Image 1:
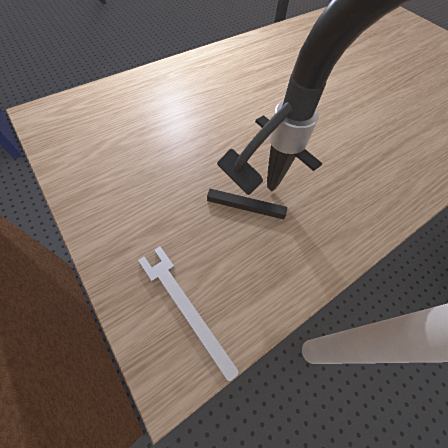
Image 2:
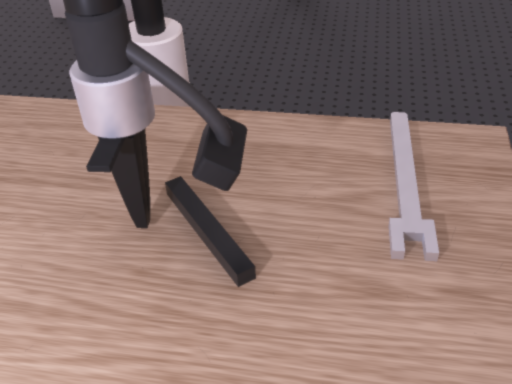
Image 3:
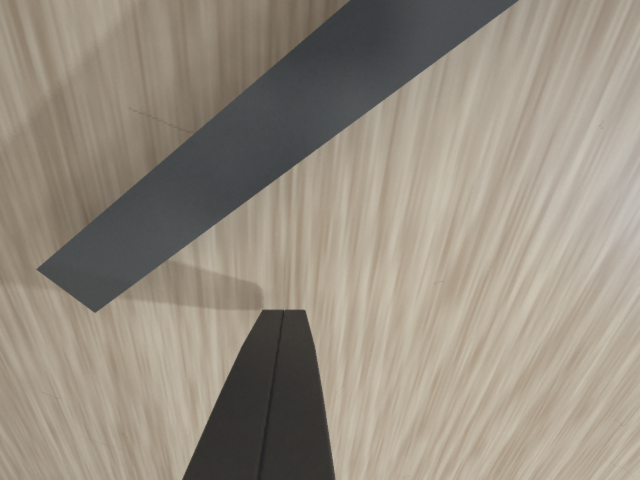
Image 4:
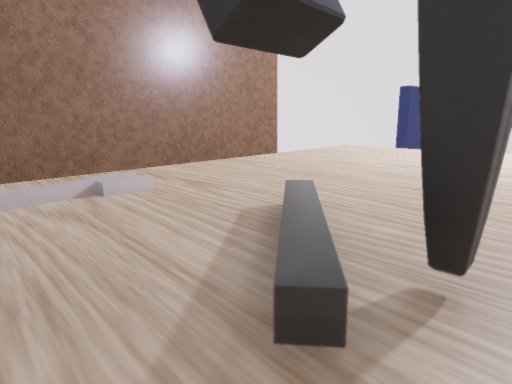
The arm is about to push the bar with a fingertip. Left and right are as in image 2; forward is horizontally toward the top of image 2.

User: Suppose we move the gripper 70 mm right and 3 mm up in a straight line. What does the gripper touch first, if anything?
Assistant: The bar
